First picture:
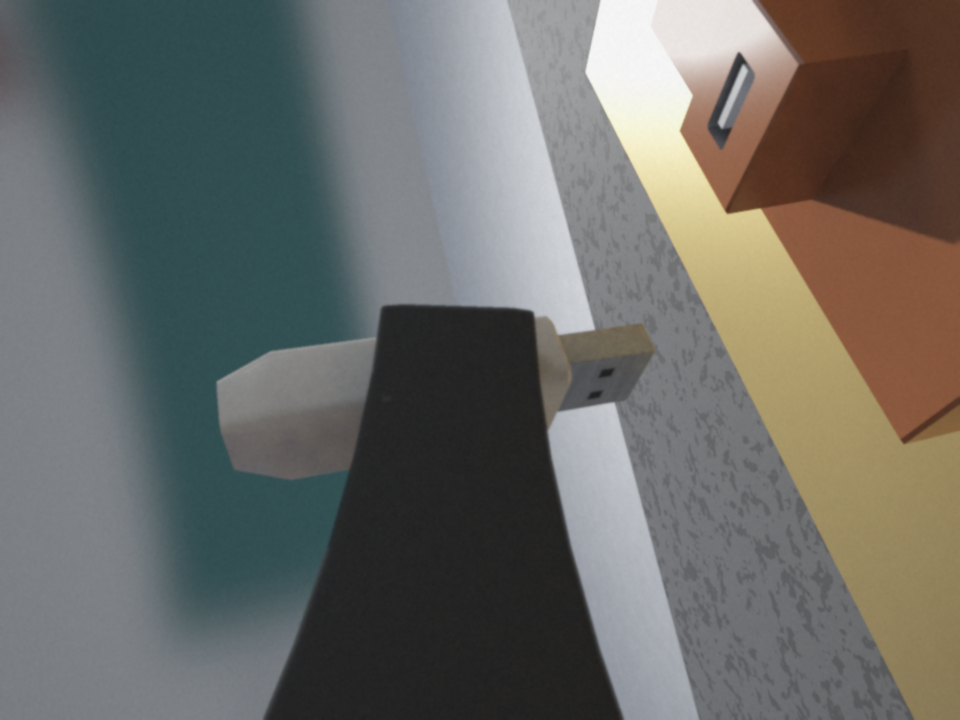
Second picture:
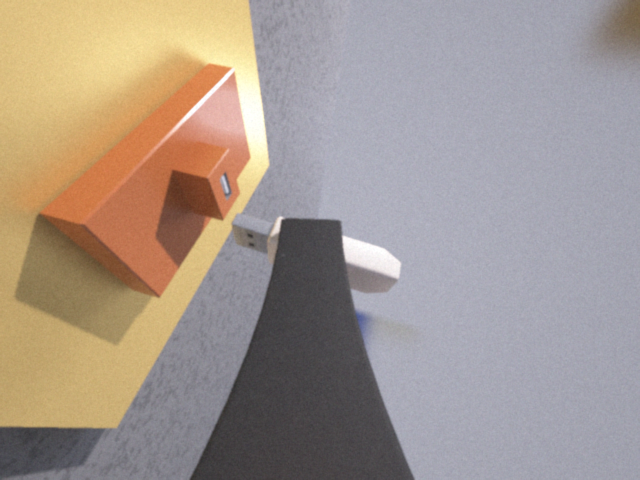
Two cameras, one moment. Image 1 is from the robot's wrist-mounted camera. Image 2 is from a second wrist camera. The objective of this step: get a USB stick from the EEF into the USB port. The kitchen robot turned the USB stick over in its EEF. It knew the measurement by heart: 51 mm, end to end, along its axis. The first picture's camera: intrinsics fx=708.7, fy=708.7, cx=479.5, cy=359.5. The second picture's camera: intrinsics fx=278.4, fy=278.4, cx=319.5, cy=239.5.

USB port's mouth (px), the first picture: (729,102)
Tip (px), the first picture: (635,363)
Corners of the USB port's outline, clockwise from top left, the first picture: (738,48), (756,75), (721,152), (706,126)
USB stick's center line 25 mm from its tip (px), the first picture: (447,392)
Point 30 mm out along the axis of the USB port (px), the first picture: (517,133)
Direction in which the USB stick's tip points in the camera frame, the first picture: [0.96, -0.14, 0.25]
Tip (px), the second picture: (236,229)
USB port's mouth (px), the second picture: (226,186)
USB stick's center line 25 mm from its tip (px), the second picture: (313,253)
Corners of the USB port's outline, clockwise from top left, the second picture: (225,170), (232,193), (226,201), (219,179)
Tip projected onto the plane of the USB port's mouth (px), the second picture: (175,212)
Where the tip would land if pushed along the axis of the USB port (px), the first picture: (778,333)

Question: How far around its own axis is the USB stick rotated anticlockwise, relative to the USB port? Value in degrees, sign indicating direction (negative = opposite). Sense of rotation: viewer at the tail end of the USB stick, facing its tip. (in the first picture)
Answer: 2

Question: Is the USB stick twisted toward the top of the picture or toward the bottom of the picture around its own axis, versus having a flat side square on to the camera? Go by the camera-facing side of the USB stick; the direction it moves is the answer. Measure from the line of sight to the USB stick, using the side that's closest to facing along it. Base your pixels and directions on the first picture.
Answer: Up

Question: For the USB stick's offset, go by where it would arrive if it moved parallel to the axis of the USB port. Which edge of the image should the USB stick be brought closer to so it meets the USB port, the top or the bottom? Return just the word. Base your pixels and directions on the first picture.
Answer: top

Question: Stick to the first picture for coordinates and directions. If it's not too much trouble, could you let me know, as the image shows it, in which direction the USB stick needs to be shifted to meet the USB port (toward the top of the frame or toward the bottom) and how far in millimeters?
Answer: Toward the top of the frame, 31.5 mm

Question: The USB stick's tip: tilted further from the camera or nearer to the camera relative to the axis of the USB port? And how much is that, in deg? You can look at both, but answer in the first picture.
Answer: 4 degrees further

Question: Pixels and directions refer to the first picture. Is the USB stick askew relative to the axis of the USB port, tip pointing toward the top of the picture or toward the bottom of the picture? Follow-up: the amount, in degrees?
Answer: 3 degrees down

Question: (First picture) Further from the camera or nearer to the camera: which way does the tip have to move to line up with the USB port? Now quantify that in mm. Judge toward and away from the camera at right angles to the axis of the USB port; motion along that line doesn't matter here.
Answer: 5.0 mm further

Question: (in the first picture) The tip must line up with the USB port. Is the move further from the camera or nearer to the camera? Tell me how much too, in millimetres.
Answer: 5.0 mm further

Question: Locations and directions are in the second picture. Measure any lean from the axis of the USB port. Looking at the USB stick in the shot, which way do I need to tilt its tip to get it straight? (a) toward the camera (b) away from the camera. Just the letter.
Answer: b

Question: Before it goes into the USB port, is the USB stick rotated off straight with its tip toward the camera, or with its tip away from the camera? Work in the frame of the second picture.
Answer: It's rotated with its tip toward the camera.
